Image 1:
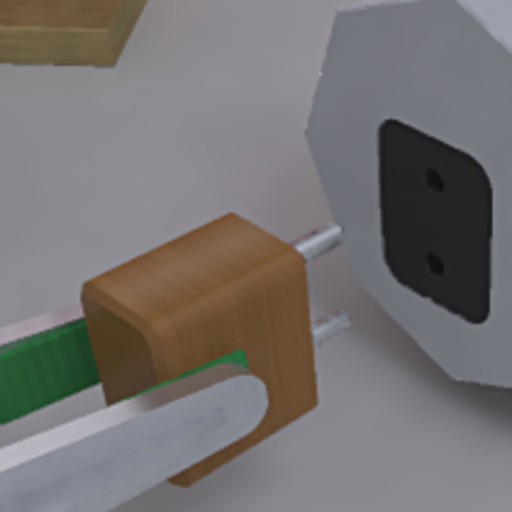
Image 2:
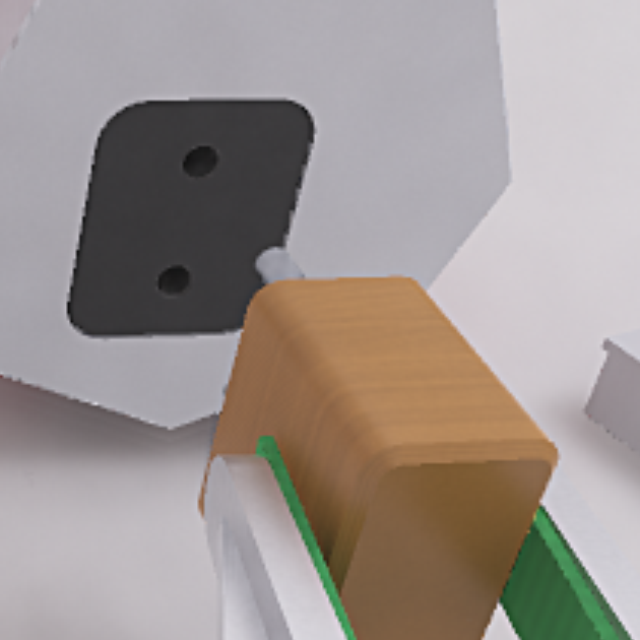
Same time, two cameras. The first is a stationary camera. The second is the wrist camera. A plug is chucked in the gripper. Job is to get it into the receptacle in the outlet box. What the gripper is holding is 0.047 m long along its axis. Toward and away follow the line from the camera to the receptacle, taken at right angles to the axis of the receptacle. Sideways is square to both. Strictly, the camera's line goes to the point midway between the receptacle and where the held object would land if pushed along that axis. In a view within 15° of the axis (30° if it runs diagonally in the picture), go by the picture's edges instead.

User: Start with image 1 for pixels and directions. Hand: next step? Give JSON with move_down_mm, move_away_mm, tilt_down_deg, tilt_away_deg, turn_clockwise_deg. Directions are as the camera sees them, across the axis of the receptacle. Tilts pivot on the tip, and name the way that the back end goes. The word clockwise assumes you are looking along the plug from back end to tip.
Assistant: {"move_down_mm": -0.1, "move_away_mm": 0.0, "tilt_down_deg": 0, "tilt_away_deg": 0, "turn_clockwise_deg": 0}
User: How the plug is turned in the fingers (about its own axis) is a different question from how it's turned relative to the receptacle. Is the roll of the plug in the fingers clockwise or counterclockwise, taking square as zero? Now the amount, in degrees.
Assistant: clockwise, 3 degrees
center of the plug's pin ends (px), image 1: [341, 276]
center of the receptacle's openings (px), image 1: [433, 224]
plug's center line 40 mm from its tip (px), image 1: [163, 374]
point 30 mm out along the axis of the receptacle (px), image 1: [319, 287]
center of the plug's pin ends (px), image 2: [254, 325]
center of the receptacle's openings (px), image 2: [187, 224]
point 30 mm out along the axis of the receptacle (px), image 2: [269, 349]
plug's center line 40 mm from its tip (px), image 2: [395, 541]
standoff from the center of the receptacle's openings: 24.7 mm
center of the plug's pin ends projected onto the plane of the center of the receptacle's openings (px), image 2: [188, 224]
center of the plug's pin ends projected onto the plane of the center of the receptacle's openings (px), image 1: [434, 225]
